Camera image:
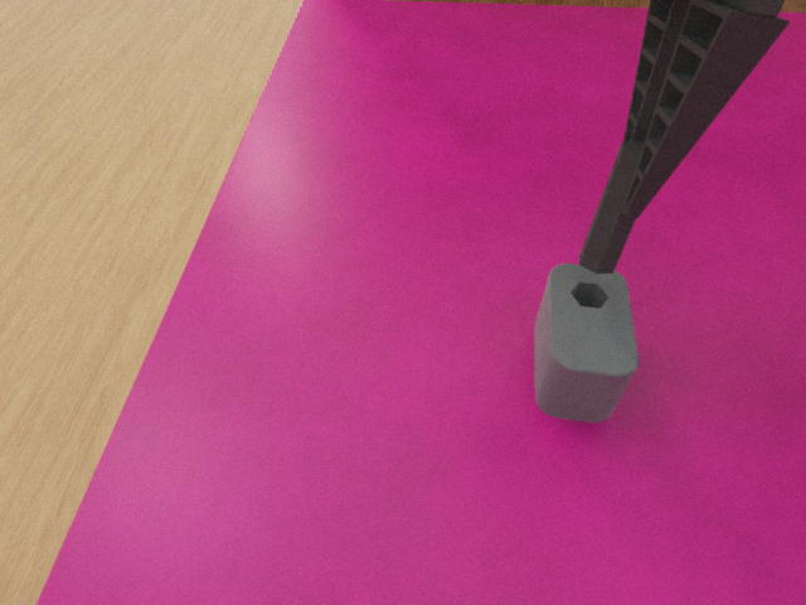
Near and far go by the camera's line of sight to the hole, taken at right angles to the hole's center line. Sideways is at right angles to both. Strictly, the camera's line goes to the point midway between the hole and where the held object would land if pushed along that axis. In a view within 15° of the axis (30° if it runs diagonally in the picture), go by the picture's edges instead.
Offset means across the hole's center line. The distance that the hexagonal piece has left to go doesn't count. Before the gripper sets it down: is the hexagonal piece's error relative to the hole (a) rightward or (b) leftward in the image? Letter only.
b

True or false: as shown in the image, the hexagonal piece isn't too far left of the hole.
False

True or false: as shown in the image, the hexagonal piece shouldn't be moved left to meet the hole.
True

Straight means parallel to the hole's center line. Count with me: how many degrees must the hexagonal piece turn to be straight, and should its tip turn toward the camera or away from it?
15 degrees, away from the camera.

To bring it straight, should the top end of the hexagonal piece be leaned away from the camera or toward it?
Lean it 15 degrees toward the camera.

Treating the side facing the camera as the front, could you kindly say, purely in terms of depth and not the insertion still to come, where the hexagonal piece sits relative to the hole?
Behind it

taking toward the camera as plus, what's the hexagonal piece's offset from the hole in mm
-5 mm

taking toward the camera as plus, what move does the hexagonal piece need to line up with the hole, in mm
+5 mm

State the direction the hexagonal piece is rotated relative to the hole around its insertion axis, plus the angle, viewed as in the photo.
counterclockwise, 23°

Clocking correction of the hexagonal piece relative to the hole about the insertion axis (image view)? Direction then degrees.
CW 23 deg
